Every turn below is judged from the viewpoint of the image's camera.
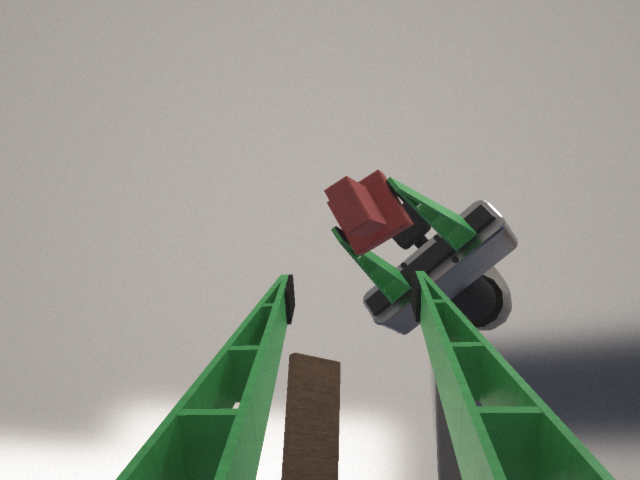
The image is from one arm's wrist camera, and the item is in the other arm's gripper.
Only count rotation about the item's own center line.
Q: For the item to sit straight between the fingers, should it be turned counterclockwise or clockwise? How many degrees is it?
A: counterclockwise, 10 degrees
